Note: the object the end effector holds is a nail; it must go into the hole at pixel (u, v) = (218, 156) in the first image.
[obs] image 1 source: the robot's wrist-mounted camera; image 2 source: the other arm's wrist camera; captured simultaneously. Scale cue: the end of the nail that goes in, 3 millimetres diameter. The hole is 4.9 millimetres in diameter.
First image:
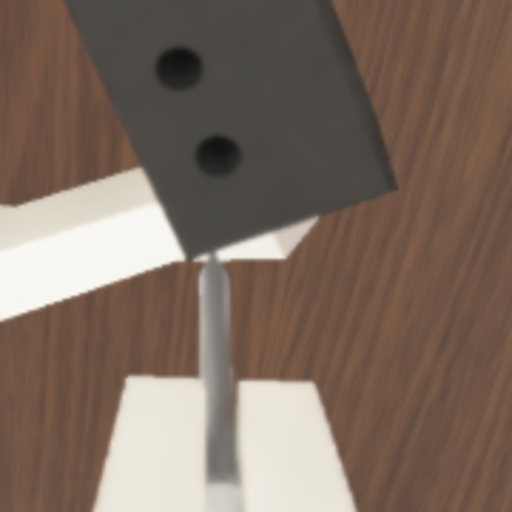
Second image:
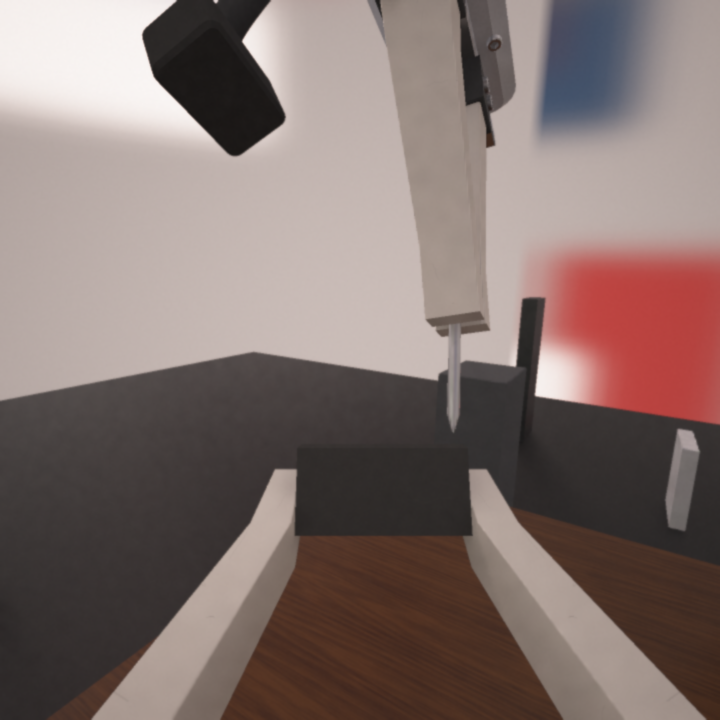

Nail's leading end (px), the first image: [213, 252]
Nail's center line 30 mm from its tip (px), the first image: [219, 461]
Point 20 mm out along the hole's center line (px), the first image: [223, 259]
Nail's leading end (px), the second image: [453, 432]
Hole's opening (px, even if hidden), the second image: [413, 445]
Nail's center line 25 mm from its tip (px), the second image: [454, 331]
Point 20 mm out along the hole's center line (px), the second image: [411, 366]
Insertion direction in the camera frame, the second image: [0.00, 0.97, -0.24]
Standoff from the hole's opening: 2.9 mm
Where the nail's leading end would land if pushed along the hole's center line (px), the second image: [453, 444]
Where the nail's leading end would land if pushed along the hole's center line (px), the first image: [212, 237]
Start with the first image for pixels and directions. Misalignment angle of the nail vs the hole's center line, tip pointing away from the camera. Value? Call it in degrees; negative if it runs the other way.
-4
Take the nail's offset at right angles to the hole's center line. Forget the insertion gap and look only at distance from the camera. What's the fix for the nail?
Move it toward the camera.
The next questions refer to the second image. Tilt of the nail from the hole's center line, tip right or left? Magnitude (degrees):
Left, 4 degrees
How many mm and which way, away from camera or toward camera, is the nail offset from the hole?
2.7 mm toward the camera.
